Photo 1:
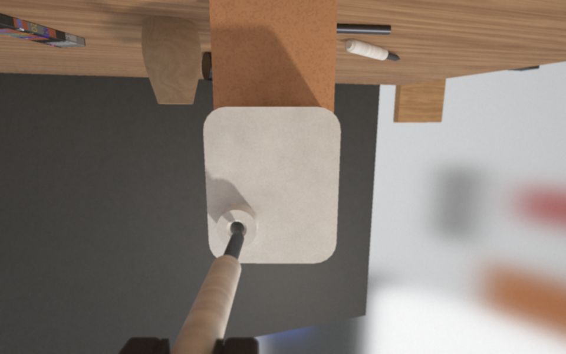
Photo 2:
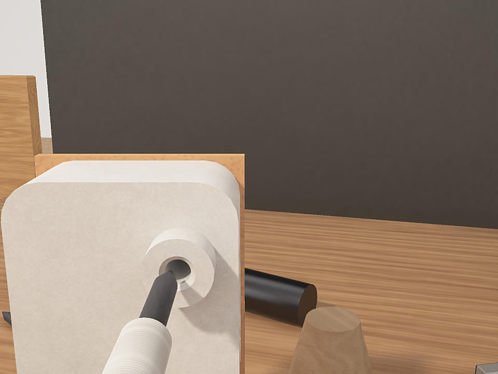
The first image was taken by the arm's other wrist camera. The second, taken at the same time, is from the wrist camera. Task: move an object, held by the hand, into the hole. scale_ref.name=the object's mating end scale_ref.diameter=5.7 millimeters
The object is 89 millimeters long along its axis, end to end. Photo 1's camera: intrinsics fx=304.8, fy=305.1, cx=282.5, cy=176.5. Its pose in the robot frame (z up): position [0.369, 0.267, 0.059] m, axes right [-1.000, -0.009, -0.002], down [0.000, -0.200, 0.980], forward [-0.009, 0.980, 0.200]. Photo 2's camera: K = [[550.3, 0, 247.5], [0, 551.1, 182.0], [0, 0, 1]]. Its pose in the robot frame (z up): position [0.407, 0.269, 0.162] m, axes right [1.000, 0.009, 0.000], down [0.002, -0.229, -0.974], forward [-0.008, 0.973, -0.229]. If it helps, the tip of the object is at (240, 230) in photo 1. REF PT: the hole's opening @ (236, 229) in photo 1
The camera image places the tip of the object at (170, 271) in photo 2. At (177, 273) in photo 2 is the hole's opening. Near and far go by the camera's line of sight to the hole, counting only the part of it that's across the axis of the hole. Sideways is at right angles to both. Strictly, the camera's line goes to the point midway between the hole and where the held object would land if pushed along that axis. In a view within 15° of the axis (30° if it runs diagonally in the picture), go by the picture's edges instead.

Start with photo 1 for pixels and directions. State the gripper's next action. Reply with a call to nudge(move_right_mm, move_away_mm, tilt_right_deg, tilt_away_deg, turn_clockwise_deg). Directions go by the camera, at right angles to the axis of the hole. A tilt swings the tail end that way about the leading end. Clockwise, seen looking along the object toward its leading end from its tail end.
nudge(-1.7, 0.0, 0, 0, 0)
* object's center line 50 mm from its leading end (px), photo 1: (216, 296)
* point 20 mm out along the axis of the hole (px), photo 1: (228, 248)
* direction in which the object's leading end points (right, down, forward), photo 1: [0.00, -0.20, 0.98]
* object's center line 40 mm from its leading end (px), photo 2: (139, 359)
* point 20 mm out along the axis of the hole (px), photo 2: (165, 310)
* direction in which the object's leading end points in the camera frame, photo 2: [0.00, -0.23, 0.97]
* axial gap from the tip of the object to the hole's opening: 0.1 mm
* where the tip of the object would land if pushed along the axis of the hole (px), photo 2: (170, 271)
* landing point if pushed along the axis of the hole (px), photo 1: (240, 230)
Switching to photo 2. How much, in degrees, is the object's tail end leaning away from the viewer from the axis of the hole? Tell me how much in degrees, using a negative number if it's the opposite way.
0
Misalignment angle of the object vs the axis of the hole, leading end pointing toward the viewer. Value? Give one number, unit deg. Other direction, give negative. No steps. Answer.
0
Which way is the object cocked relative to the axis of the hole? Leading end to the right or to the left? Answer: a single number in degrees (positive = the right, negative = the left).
0
